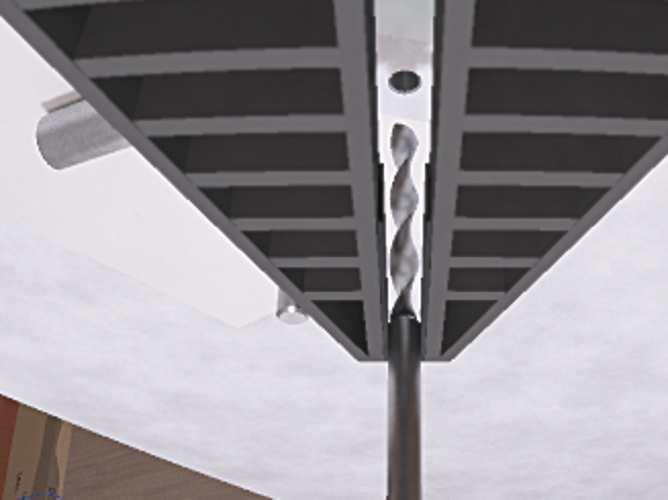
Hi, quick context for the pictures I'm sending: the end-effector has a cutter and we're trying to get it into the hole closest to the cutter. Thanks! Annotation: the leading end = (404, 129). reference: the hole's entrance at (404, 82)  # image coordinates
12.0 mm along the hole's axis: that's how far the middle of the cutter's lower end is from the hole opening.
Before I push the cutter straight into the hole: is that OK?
Yes. It's lined up and straight, so slide it straight in.
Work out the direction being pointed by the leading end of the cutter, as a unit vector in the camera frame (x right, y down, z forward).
[0.00, -0.87, 0.49]
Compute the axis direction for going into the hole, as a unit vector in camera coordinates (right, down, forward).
[0.00, -0.87, 0.49]
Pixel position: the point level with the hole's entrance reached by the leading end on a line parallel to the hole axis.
(404, 81)
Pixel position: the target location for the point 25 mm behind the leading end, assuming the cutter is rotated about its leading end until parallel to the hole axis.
(404, 248)
